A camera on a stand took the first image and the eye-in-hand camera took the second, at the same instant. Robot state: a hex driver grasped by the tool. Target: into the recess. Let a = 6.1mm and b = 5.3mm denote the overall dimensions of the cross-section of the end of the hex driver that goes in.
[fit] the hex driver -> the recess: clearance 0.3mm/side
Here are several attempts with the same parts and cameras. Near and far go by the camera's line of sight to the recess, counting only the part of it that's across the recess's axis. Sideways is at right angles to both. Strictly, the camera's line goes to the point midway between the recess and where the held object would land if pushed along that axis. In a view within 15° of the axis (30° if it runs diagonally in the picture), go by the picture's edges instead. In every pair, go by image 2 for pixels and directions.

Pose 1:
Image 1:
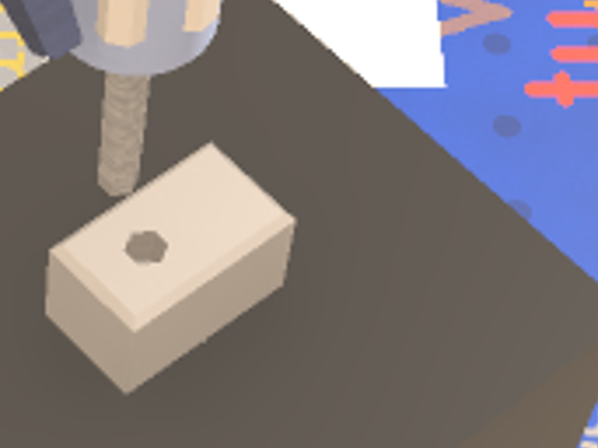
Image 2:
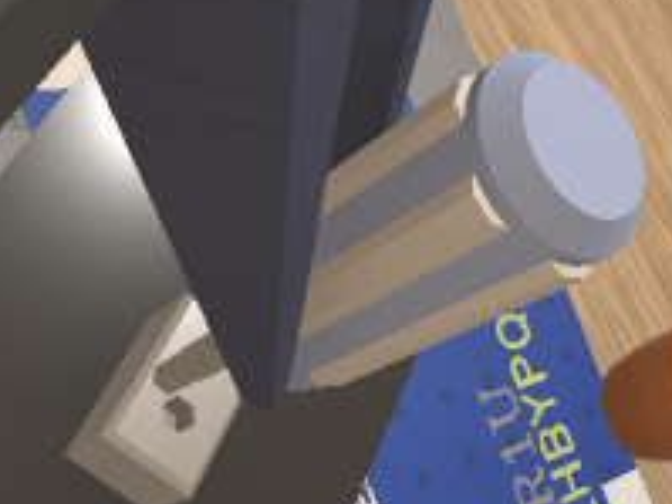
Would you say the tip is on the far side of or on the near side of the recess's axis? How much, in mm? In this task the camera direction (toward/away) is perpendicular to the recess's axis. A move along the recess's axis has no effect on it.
Near side, 3.6 mm
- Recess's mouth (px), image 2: (178, 414)
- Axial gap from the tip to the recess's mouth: 8.7 mm

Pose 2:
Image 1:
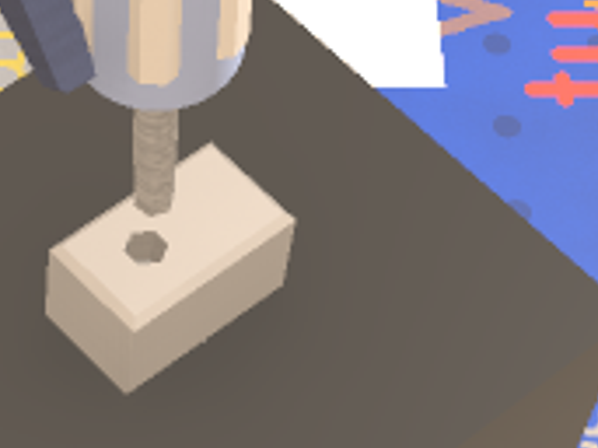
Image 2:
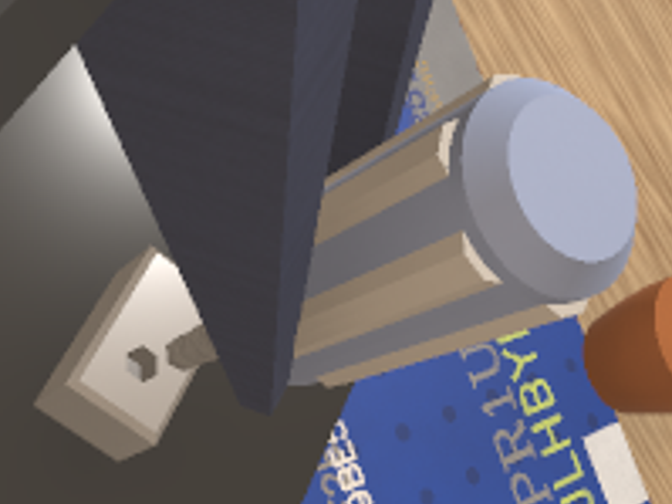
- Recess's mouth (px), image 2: (142, 363)
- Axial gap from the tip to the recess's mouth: 13.6 mm

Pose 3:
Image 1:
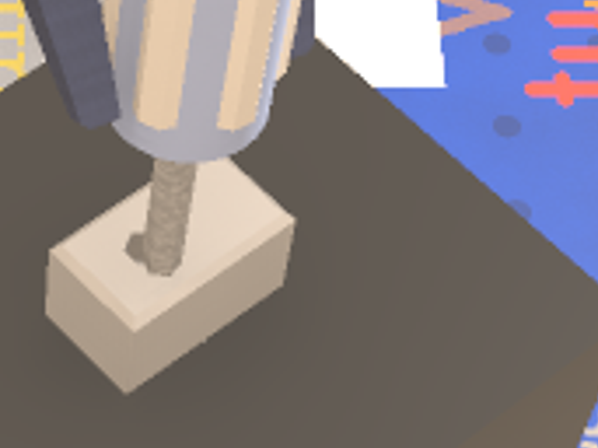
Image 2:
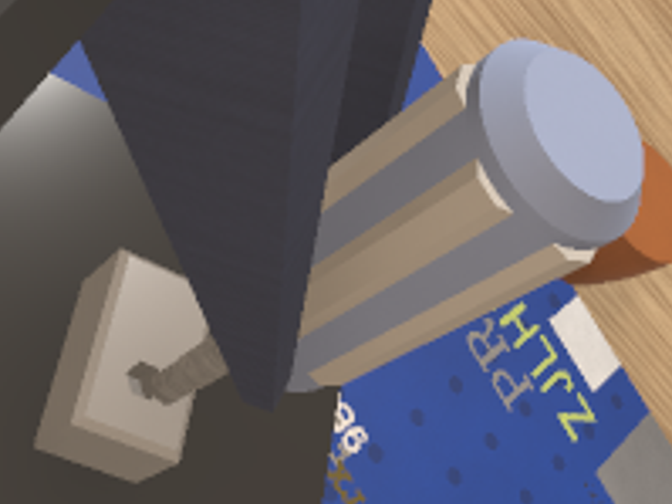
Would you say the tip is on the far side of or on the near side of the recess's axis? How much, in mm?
Far side, 2.2 mm
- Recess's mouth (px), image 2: (145, 380)
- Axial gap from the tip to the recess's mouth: 0.2 mm

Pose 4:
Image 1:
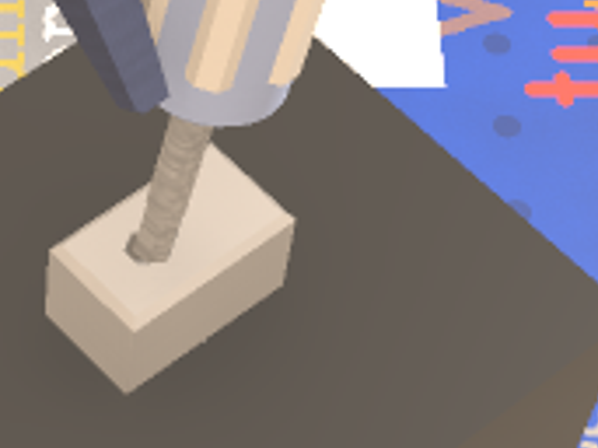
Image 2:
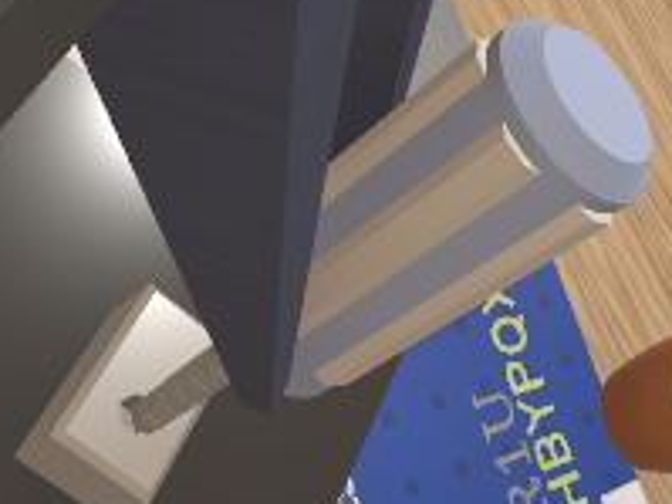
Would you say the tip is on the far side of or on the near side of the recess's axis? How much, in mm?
Far side, 0.6 mm
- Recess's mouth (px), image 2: (136, 413)
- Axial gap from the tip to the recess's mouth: 0.6 mm

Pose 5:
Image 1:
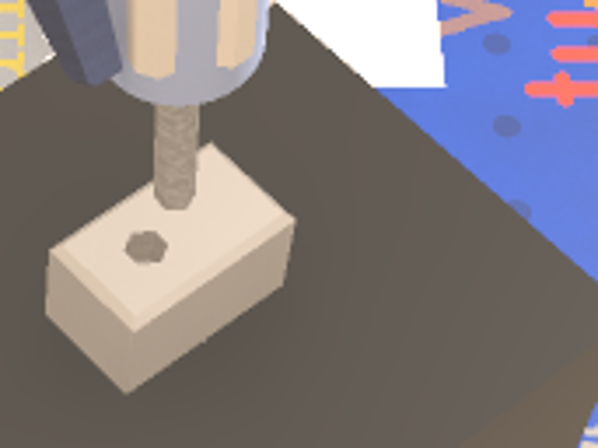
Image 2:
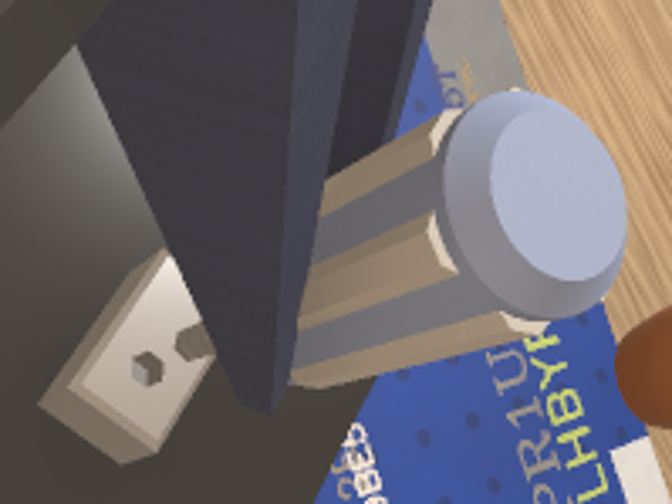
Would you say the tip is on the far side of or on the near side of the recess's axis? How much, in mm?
Far side, 3.6 mm
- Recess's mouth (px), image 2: (147, 369)
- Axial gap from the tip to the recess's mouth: 10.9 mm

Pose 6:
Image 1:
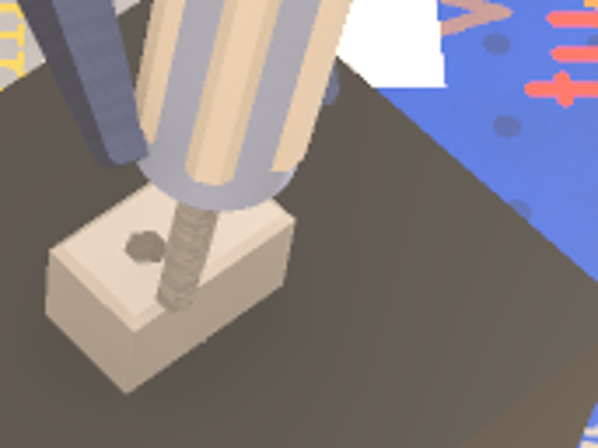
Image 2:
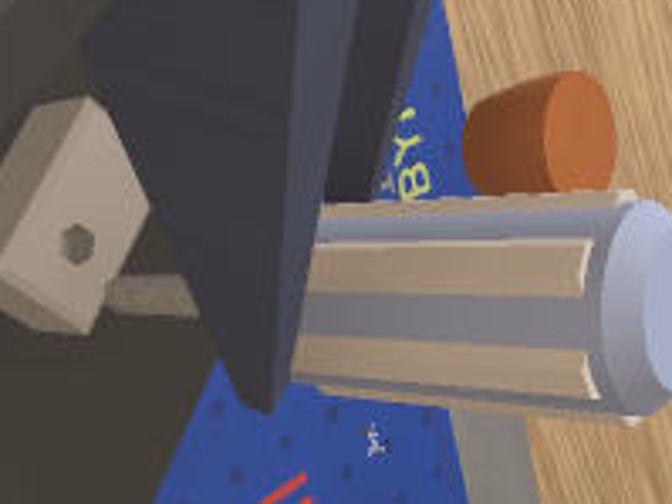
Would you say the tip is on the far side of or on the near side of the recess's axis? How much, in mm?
Far side, 7.0 mm
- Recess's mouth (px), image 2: (77, 244)
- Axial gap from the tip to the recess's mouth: 0.5 mm
